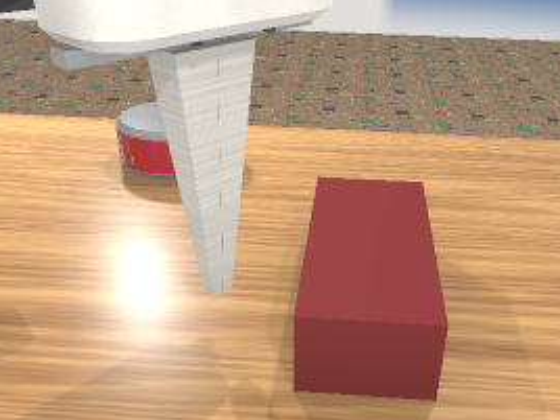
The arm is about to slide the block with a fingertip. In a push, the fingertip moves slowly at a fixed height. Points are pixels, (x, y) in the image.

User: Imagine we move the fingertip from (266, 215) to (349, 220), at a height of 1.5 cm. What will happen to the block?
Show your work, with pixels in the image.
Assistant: In the image, it goes mostly right.
The center of mass is at (367, 270). Projected to the push's height, it's at (367, 278).
The push's line passes above the center of mass.
Pushing right, above the center of mass, turns it clockwise.
Answer: It slides, and turns clockwise by about 15° (seen from above).
